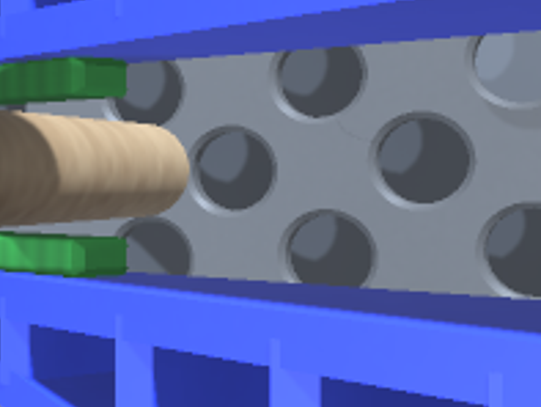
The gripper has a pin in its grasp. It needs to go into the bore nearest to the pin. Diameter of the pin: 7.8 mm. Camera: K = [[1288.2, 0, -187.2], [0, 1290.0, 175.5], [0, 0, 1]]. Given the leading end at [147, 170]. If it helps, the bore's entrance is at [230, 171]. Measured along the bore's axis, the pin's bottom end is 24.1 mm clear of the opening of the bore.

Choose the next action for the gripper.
It's lined up and straight, so slide it straight in.
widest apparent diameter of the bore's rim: 81 px
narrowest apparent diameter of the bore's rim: 79 px
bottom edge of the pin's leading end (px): [147, 203]
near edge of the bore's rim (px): [271, 171]
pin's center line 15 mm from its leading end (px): [79, 169]
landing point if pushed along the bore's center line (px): [230, 171]
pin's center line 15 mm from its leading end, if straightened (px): [79, 169]
